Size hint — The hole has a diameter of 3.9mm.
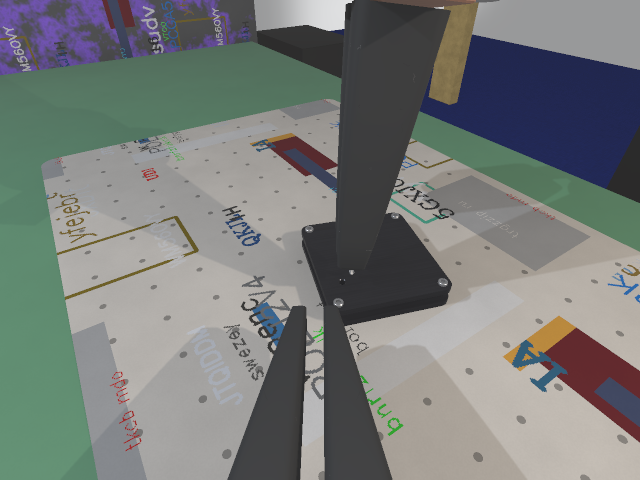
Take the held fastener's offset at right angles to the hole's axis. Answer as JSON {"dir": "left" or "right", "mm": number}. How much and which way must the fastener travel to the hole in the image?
{"dir": "left", "mm": 5.2}
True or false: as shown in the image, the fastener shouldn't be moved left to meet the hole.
False
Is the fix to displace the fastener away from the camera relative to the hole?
No
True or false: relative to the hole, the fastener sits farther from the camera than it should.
True
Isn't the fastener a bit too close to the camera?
No
